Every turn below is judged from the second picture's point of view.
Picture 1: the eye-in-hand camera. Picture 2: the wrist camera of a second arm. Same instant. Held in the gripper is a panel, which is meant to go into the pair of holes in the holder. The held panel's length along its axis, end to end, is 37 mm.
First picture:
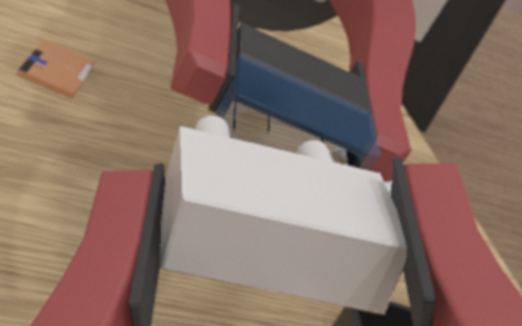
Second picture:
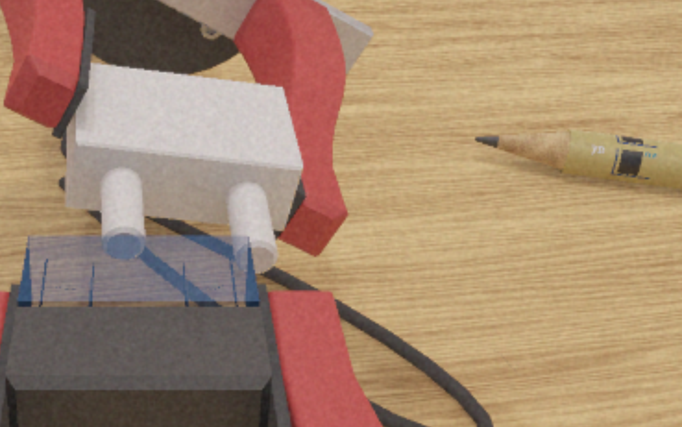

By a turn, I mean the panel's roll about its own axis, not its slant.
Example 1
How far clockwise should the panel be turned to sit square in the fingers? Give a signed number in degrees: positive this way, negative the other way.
19

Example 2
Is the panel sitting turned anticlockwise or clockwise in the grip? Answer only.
anticlockwise
